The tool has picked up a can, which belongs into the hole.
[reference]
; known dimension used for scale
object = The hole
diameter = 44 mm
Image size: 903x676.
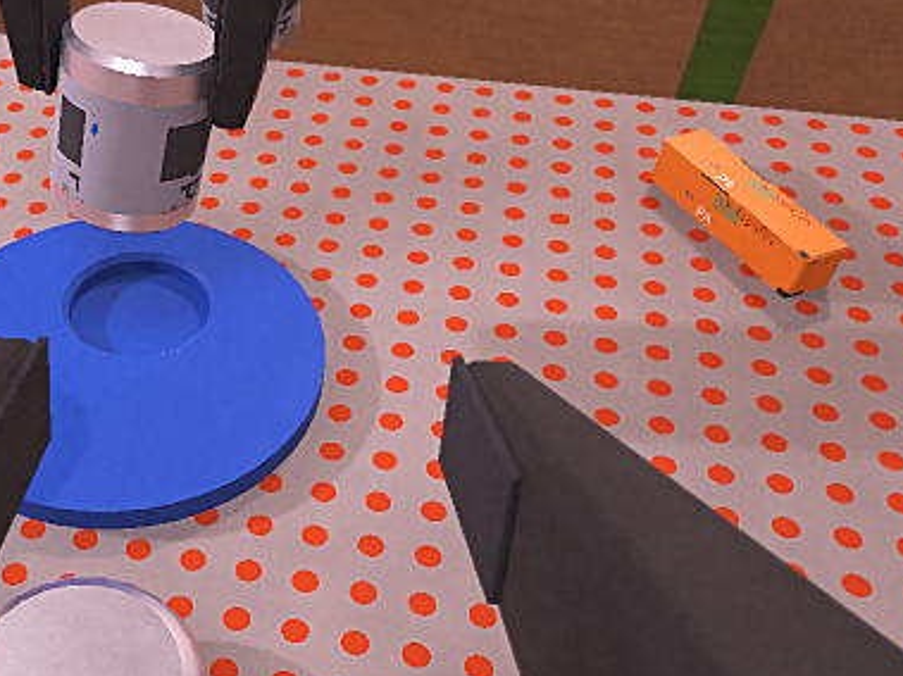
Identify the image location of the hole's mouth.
(138, 301)

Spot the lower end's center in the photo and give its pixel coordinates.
(122, 197)

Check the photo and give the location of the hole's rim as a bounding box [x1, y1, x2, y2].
[68, 255, 209, 351]

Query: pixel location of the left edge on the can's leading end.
(56, 191)

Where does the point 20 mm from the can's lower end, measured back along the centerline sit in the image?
(131, 130)

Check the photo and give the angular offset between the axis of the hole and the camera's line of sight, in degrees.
48

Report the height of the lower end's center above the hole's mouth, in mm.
45.5

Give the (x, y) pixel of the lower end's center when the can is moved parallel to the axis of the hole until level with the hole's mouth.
(133, 320)

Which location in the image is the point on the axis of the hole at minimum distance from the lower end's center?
(129, 179)

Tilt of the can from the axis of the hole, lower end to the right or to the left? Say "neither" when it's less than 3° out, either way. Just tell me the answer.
Left

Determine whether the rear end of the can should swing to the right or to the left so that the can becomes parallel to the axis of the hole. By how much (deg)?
11° left

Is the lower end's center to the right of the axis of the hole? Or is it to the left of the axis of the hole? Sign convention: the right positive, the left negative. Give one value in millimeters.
-2.1

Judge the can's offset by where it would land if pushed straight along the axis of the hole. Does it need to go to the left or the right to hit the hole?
right

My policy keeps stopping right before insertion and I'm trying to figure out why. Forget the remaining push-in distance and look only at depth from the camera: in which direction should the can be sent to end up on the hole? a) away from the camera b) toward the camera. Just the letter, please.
a

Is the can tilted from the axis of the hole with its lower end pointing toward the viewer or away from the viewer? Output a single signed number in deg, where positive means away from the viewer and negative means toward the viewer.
-6

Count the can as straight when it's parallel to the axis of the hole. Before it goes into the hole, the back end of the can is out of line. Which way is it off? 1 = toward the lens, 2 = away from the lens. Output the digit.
2
